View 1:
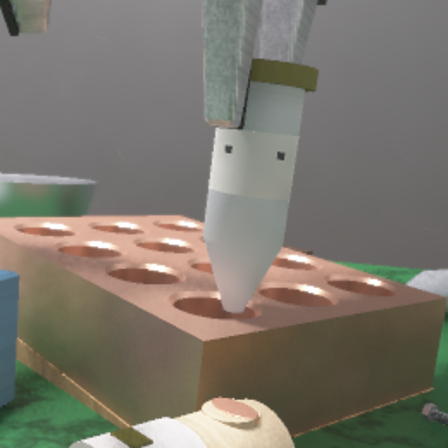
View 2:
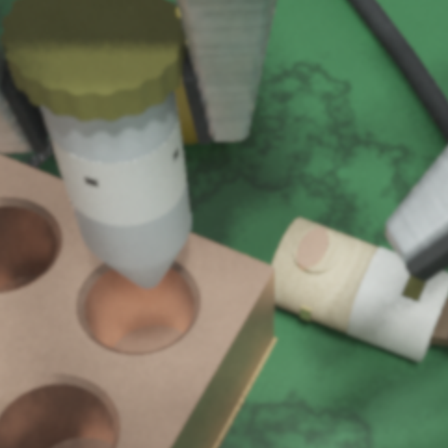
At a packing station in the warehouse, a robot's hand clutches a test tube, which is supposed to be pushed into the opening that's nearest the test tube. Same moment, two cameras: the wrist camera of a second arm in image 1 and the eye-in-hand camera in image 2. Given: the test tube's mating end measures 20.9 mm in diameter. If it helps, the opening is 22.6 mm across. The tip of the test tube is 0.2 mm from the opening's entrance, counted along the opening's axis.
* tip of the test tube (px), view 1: (233, 309)
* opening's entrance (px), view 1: (214, 304)
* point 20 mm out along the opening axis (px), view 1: (223, 231)
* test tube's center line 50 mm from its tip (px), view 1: (258, 120)
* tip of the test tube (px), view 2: (148, 278)
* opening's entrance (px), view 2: (139, 302)
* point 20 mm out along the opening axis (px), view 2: (125, 245)
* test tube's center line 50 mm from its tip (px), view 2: (109, 102)
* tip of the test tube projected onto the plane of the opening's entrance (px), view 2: (148, 279)
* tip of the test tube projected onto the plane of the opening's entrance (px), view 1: (233, 310)

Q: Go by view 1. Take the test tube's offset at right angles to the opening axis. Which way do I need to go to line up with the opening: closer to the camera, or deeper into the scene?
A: Deeper into the scene.

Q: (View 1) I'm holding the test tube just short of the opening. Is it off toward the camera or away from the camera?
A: It's off toward the camera.

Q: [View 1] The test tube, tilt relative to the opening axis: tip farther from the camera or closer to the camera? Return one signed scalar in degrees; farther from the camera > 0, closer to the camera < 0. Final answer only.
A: 0

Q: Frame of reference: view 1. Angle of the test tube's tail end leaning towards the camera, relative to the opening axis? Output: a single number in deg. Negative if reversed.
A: 0
